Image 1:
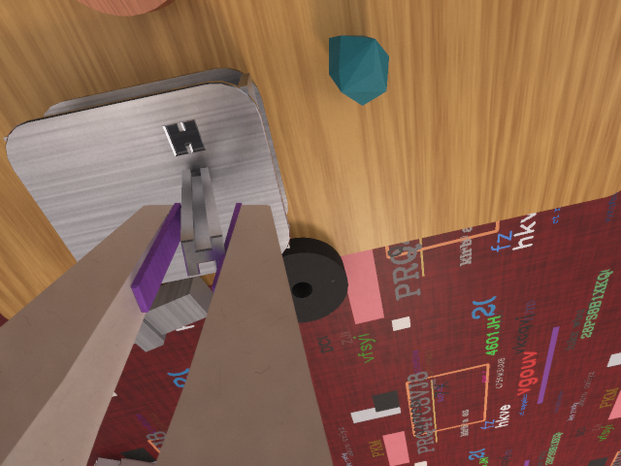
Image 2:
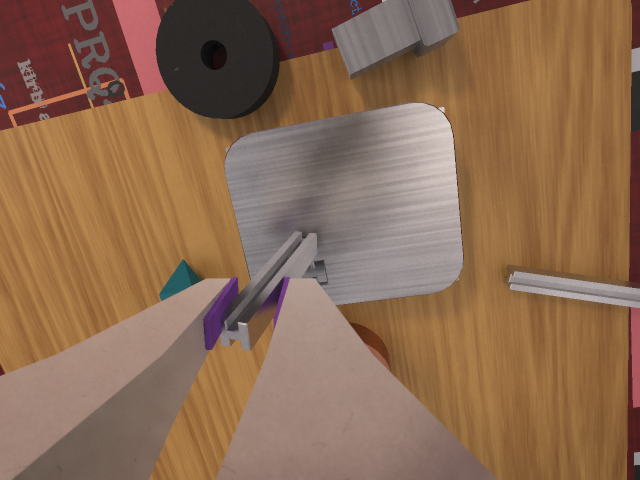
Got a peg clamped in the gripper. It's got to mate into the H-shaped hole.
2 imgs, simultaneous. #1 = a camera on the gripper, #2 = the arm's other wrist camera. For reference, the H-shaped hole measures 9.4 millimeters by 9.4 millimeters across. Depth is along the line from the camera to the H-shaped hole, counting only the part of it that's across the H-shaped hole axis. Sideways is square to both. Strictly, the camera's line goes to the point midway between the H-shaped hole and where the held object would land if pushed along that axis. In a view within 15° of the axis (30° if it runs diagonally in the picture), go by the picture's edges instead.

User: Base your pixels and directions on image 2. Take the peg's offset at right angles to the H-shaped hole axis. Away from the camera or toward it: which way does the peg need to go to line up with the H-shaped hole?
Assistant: away

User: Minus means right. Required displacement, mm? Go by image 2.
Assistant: -6.4 mm

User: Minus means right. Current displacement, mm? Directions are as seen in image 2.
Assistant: 6.4 mm

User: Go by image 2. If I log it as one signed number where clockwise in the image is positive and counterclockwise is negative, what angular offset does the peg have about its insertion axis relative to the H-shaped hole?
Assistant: 10.1°

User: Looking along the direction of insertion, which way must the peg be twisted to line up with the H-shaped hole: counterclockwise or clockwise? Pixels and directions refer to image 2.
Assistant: counterclockwise

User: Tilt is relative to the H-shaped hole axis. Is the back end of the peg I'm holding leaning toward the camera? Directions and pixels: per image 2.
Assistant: No.

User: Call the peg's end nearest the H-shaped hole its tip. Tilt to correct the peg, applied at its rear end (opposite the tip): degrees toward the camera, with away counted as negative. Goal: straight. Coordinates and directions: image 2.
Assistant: 11.9°

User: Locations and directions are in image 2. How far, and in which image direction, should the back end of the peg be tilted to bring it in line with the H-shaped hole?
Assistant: 8.4° to the right

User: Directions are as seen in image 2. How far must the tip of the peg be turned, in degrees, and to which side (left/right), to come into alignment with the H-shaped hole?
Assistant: 8.4 degrees, left

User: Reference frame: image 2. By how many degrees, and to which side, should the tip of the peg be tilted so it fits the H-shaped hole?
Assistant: 8.4° to the left
